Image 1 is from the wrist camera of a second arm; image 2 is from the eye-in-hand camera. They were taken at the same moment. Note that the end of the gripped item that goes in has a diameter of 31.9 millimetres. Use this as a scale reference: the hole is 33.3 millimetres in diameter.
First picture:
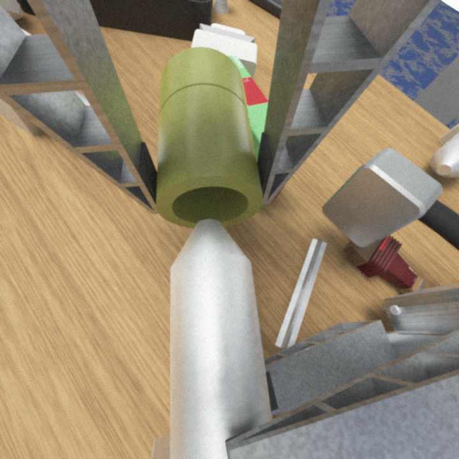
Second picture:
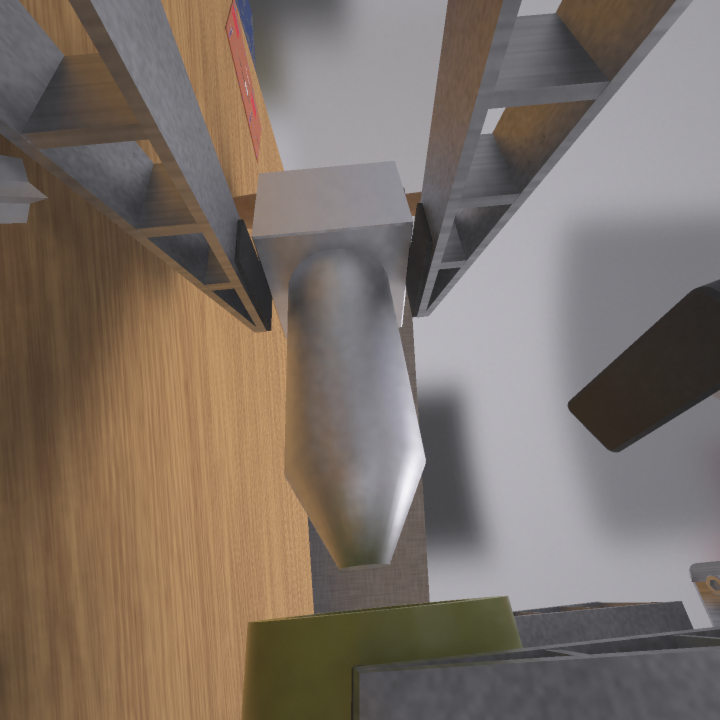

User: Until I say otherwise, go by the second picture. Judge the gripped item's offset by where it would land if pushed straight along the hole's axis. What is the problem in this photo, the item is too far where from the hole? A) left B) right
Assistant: A

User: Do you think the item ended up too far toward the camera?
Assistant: No
